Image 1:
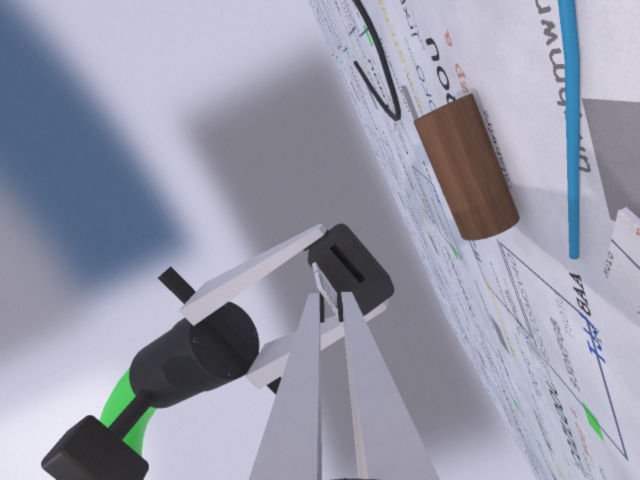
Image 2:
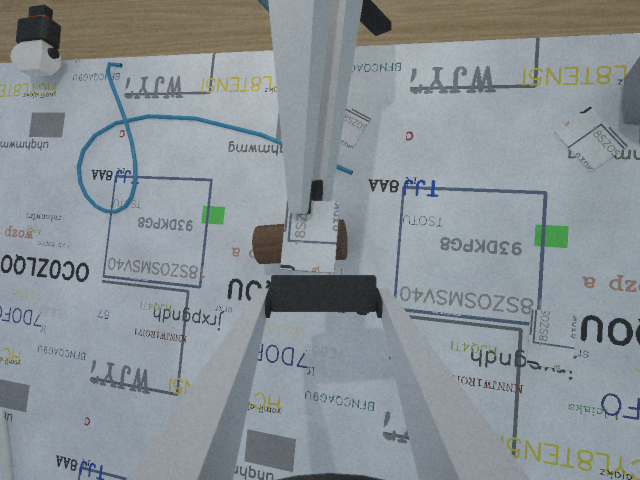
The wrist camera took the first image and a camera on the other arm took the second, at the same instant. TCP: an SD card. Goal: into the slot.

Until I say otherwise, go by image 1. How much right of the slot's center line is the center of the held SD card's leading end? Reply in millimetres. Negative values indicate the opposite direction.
-12
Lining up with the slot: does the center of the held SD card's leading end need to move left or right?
Right
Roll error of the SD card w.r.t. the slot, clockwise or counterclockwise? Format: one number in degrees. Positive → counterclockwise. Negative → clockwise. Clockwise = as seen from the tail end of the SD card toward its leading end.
-7.9
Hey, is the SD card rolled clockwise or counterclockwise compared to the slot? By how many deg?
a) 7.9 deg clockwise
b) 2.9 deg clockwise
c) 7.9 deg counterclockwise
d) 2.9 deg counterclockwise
a
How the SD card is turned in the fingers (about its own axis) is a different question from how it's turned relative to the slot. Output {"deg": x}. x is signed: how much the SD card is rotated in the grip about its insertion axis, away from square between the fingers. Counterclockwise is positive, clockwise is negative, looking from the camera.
{"deg": 29.8}
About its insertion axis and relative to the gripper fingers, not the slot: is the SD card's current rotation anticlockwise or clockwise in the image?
anticlockwise
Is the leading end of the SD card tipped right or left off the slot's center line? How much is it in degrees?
Left, 6.5 deg
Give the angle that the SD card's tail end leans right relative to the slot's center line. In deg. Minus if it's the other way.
6.5
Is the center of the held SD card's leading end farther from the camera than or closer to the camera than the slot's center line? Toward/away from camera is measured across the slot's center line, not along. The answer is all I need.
Farther
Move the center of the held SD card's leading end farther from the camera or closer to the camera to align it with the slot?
Closer
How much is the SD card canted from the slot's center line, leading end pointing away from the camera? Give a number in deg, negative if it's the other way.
-0.9
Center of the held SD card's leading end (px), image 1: (325, 280)
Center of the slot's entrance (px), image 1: (347, 263)
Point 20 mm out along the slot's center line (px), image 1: (349, 277)
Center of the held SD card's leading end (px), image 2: (307, 271)
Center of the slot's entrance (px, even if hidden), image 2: (309, 275)
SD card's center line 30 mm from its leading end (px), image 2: (312, 205)
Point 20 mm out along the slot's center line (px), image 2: (310, 233)
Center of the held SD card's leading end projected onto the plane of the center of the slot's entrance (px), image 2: (307, 274)
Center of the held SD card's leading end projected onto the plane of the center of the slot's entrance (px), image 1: (325, 279)
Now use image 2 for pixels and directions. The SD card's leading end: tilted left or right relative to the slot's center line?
Left
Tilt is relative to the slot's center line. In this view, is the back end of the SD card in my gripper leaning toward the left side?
No
